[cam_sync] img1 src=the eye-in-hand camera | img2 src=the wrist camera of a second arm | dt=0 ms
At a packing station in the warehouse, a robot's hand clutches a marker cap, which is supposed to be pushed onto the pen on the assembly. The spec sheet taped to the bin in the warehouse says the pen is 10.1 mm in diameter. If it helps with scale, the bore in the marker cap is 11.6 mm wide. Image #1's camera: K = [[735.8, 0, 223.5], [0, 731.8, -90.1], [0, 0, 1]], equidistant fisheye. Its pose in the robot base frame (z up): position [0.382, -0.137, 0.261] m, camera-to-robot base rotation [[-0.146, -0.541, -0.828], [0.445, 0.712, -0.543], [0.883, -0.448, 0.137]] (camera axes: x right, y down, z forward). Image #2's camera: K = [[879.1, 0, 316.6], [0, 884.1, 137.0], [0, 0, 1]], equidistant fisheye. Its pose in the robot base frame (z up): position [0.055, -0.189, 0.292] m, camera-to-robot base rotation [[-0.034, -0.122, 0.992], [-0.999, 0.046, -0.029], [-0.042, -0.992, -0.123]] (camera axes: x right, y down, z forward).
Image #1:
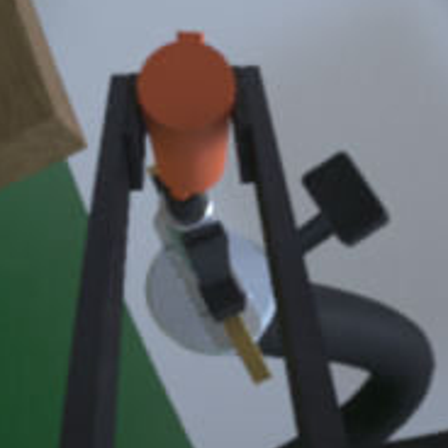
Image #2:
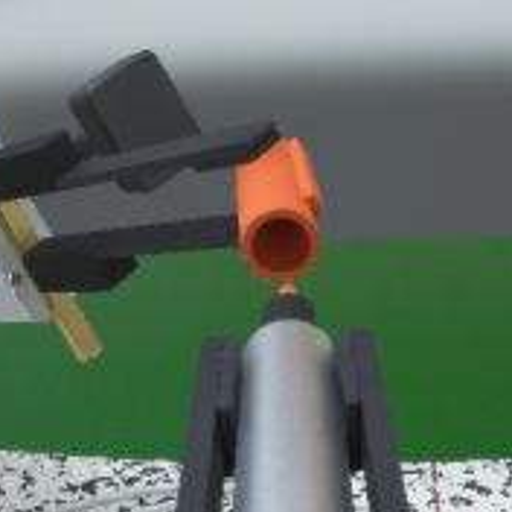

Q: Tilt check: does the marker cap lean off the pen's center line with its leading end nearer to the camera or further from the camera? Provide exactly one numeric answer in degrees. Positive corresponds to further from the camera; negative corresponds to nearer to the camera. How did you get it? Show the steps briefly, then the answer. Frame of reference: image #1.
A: If it were straight, the marker cap would be seen about 18° from end-on
It's seen about 14° from end-on
Its rear end leans 18 - 14 = 4° nearer to the camera, so its leading end points further from the camera
So: 4

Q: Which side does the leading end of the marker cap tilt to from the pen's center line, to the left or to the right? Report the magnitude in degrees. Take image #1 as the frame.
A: 2 degrees left
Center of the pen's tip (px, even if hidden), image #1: [177, 179]
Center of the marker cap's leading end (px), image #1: [190, 161]
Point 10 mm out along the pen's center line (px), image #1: [174, 168]
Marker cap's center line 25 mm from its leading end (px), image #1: [188, 130]
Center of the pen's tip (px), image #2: [288, 292]
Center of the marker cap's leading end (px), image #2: [281, 245]
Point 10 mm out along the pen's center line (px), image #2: [287, 270]
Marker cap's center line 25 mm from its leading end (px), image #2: [273, 201]
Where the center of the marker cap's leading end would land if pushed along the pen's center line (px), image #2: [281, 273]
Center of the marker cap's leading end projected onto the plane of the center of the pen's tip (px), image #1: [193, 177]

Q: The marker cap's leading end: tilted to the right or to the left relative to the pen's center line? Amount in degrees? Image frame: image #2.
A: 4 degrees right

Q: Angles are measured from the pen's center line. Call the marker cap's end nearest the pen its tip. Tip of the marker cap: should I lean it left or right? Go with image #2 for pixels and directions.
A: Left.
